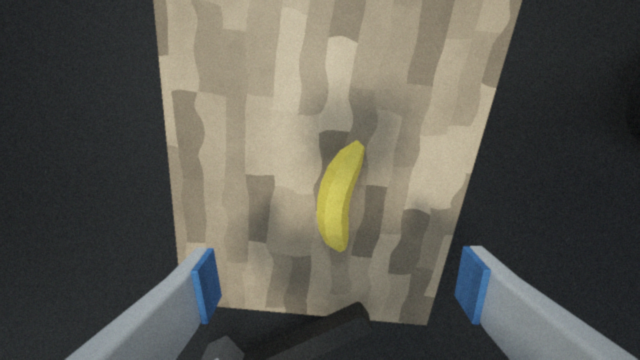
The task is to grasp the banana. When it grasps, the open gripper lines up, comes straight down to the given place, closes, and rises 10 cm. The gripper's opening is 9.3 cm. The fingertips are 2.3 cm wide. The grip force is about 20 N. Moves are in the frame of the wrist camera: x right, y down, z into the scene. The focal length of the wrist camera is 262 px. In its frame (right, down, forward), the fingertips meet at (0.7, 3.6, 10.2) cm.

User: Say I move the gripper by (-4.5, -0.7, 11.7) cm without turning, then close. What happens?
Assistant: A finger hits the banana on the way in.

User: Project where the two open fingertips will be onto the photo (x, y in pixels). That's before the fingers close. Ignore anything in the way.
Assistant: (219, 215) and (329, 214)
